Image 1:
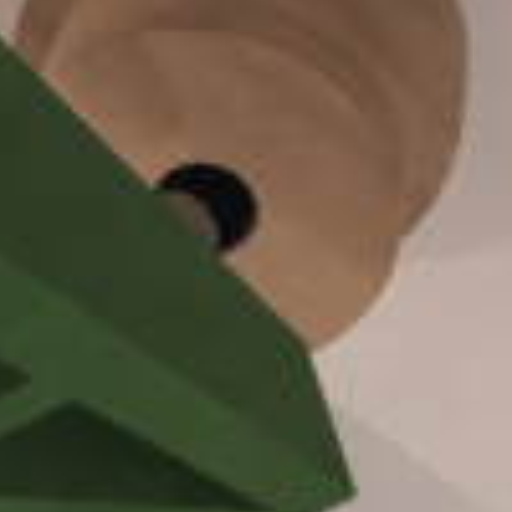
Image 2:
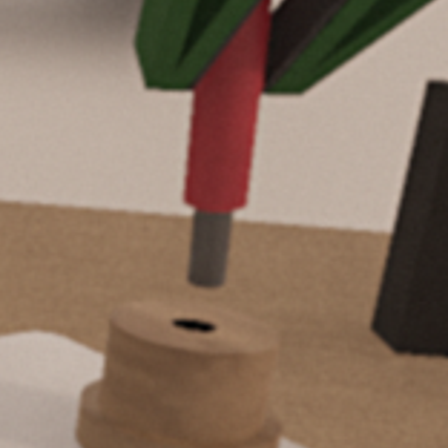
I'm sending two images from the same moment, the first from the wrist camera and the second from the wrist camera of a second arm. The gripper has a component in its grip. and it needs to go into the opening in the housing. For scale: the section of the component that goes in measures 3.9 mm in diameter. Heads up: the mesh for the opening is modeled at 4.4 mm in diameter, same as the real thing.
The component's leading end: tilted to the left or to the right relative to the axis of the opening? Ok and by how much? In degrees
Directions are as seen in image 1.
0 deg
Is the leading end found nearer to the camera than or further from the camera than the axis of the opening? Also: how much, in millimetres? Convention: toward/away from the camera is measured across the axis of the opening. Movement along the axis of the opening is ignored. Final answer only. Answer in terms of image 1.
nearer, 2.0 mm
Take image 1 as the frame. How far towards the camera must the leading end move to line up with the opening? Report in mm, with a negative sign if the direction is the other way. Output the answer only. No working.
-2.0
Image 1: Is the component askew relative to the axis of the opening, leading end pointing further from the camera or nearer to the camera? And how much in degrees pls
further, 9 deg
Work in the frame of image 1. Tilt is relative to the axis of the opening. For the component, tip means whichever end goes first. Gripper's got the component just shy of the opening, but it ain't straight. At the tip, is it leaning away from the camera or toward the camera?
Away
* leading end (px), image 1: (171, 232)
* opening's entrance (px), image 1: (204, 209)
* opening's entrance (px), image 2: (194, 325)
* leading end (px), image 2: (206, 281)
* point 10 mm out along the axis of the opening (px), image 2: (210, 233)
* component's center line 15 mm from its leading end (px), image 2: (221, 138)
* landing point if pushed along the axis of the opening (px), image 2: (197, 331)
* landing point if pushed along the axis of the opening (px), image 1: (191, 165)
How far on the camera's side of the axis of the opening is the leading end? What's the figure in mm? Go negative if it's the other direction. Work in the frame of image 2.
2.3
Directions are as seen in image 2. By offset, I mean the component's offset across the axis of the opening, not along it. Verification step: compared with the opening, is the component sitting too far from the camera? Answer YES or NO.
NO
